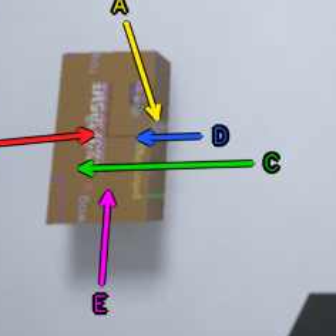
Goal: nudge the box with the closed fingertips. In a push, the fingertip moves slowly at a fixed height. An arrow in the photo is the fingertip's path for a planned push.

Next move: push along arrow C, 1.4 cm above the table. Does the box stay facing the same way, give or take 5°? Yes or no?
No
